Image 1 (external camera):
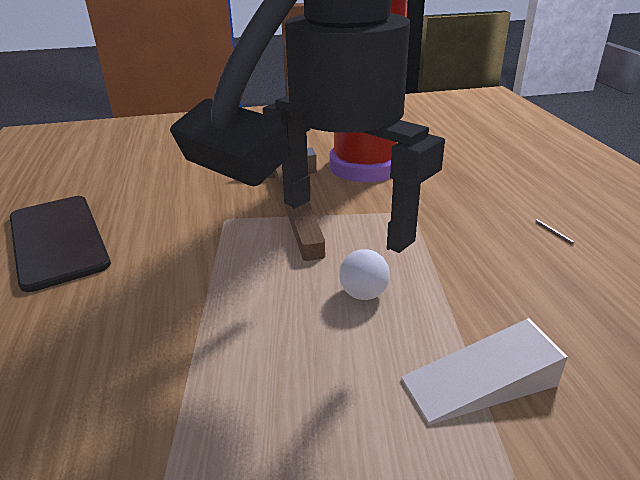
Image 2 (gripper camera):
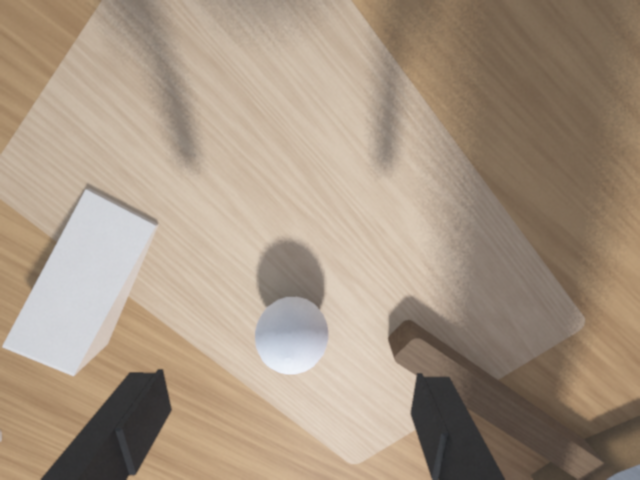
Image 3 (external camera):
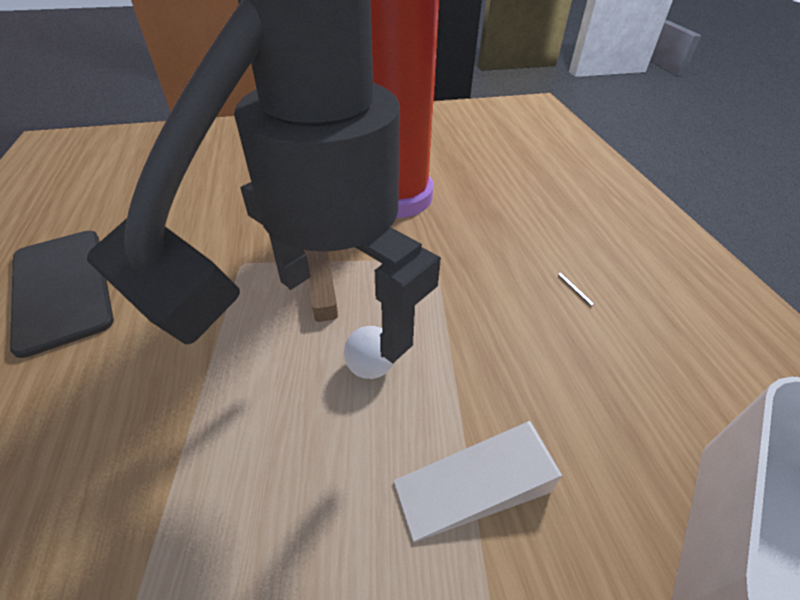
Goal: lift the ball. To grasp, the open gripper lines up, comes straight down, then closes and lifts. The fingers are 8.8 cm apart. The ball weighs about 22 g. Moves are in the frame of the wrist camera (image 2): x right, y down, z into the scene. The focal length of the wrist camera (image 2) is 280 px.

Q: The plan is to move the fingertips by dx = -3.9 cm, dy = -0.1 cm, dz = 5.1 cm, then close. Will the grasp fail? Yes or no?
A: Yes

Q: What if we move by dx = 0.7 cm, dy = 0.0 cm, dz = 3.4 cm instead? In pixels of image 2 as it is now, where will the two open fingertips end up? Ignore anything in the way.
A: [220, 351] and [402, 354]

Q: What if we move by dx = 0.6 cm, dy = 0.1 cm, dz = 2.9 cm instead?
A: [215, 358] and [405, 361]

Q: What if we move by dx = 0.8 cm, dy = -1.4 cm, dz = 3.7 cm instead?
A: [225, 320] and [404, 323]

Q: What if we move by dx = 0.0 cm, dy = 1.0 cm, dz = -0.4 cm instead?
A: [161, 425] and [417, 428]

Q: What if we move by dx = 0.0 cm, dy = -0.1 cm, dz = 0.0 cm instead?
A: [168, 385] and [412, 389]

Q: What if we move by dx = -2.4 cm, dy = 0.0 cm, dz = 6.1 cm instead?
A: [183, 333] and [335, 335]

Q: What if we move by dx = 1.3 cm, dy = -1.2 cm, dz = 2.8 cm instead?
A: [229, 330] and [421, 333]
